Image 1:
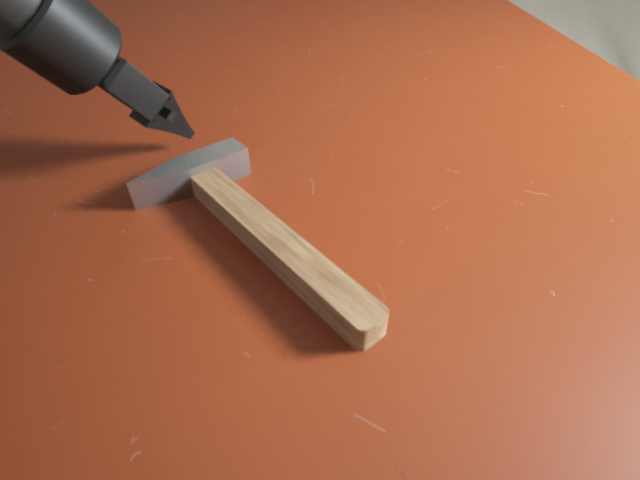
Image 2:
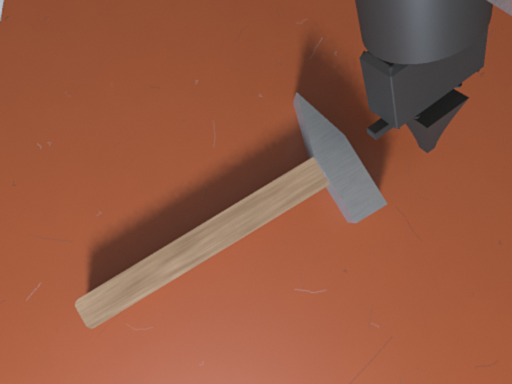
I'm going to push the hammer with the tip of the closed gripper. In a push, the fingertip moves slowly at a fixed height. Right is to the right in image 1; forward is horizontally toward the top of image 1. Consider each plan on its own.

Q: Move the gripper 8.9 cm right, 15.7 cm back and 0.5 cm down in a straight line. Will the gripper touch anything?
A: Yes.

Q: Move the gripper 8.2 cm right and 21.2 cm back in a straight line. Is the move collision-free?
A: No

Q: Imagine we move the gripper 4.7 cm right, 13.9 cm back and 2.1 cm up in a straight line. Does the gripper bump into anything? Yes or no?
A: Yes

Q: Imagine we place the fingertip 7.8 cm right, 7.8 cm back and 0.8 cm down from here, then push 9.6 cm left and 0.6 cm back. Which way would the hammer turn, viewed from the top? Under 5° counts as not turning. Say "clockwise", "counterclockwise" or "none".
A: clockwise

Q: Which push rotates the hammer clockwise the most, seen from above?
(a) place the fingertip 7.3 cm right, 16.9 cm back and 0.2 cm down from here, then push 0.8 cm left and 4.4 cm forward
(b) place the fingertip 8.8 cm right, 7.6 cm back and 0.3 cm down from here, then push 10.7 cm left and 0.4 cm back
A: (b)

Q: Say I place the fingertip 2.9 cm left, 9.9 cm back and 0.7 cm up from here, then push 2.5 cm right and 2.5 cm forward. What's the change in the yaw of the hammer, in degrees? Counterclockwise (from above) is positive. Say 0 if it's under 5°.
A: 0

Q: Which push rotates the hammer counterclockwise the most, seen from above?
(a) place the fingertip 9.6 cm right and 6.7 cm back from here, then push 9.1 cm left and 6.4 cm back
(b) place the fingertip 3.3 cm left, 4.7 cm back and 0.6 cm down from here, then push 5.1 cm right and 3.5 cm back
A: (b)
